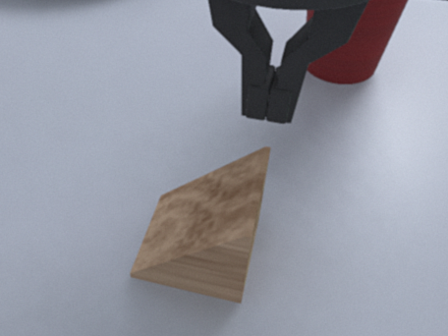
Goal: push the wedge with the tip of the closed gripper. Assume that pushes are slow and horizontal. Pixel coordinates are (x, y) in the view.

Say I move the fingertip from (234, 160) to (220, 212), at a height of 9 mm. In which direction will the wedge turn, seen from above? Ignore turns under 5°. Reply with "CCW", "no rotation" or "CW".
no rotation
